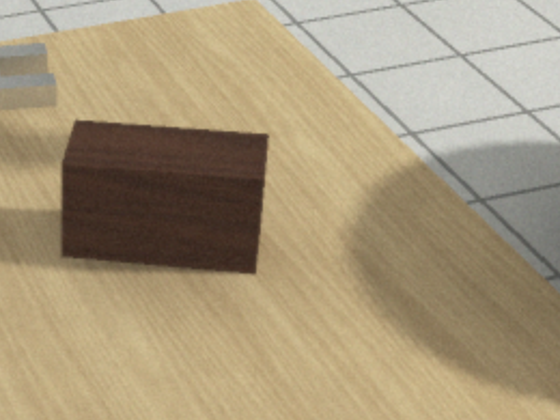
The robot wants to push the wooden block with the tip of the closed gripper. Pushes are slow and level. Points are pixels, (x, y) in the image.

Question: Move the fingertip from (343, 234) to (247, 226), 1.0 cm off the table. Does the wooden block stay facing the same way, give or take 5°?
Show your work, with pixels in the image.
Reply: In the image, it goes mostly left.
The center of mass is at (164, 196). Projected to the push's height, it's at (163, 219).
The push's line passes through the center of mass.
Pushing left, through the center of mass, slides it with almost no turn.
Answer: Yes
